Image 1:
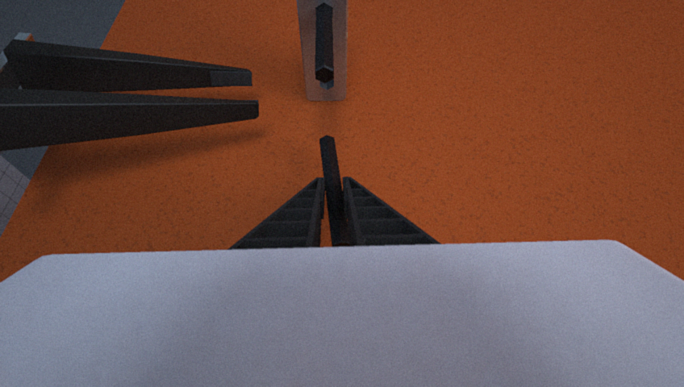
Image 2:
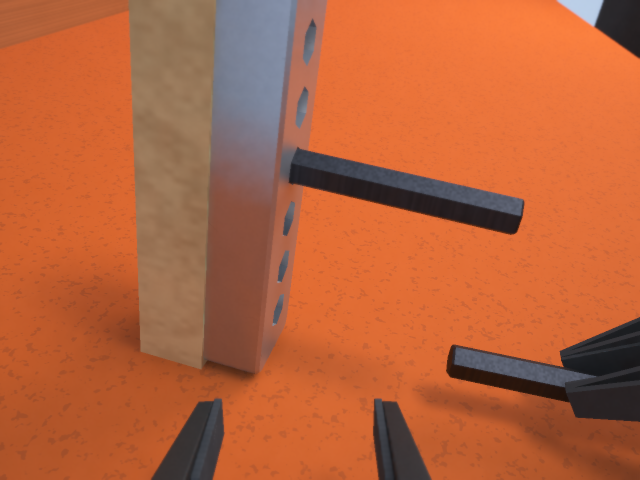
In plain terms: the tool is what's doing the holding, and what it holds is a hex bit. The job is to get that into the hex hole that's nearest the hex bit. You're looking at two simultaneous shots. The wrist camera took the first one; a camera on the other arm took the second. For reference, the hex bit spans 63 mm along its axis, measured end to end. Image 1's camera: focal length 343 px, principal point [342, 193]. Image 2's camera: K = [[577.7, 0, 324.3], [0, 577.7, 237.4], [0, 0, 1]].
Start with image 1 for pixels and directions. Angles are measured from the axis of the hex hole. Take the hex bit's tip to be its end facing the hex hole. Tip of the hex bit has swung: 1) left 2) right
1
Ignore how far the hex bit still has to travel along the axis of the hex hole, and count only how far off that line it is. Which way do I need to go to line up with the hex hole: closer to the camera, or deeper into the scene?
Closer to the camera.
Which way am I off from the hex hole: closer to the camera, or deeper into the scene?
Deeper into the scene.
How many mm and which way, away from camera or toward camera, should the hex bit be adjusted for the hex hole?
1 mm toward the camera.
